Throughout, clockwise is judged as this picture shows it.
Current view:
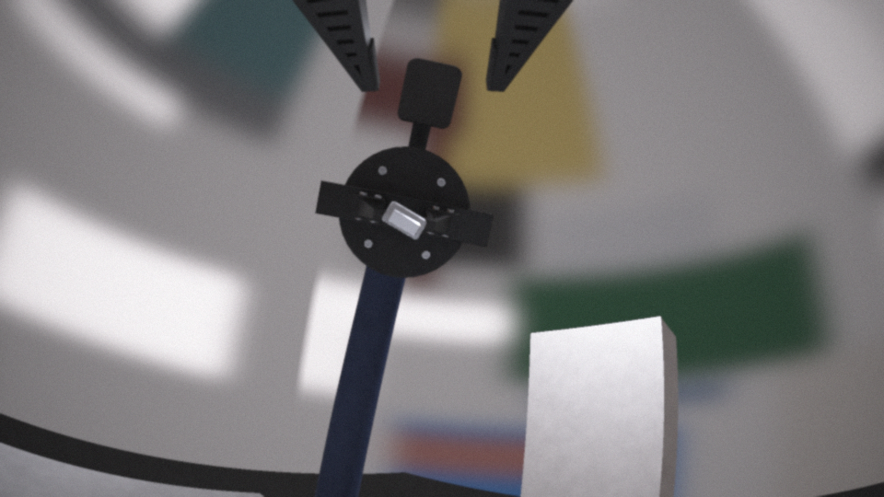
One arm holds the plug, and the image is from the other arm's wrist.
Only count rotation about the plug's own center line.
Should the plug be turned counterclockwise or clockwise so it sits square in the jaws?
Counterclockwise
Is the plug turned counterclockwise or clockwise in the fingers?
Clockwise
